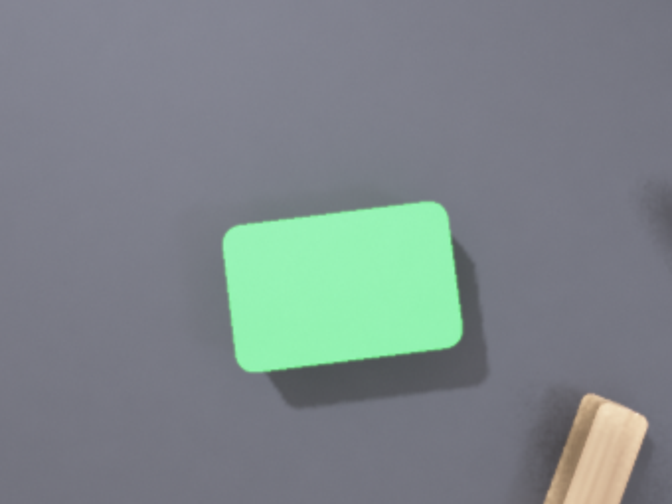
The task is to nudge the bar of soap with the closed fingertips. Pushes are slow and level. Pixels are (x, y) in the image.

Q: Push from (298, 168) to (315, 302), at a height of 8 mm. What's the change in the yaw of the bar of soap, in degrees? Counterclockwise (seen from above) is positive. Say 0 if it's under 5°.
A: 21

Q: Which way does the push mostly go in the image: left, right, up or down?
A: down
